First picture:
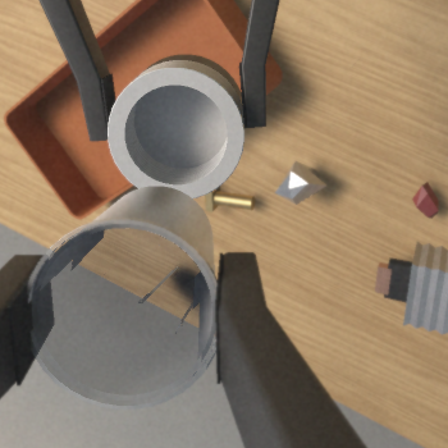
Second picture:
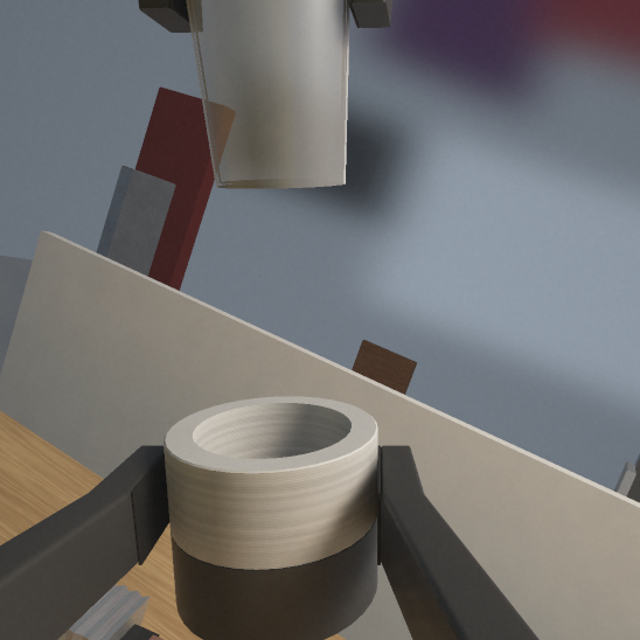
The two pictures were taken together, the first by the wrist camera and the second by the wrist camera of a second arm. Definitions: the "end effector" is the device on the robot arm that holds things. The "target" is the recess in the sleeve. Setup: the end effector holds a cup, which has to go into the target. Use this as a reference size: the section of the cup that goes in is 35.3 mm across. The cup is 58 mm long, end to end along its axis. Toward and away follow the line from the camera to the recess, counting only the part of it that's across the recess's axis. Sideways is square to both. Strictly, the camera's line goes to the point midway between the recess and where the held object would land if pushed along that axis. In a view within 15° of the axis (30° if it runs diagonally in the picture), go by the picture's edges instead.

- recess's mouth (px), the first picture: [176, 135]

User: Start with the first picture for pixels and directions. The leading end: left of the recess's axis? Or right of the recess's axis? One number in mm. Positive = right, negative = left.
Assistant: +7.1

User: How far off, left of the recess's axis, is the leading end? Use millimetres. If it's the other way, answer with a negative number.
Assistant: -7.1
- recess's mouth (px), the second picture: [274, 427]
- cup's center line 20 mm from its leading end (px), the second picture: [276, 107]
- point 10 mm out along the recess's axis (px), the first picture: [173, 142]
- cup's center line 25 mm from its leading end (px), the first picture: [145, 267]
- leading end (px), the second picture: [281, 184]
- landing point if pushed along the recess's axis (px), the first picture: [178, 178]
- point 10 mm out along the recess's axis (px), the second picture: [272, 391]

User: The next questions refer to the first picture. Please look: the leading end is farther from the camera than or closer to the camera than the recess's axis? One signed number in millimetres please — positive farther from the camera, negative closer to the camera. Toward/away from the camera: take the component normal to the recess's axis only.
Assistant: +16.8

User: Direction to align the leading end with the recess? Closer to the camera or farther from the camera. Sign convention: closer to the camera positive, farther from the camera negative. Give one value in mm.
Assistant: +16.8

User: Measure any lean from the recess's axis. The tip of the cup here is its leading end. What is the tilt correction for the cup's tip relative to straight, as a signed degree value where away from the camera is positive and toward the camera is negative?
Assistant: -6°
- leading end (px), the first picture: [157, 240]
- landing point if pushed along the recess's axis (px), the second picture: [288, 405]

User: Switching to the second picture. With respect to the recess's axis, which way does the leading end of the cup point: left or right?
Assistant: right

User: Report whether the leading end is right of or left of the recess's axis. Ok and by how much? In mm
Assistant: 4.4 mm right

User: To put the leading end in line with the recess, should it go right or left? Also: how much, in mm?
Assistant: 4.4 mm left
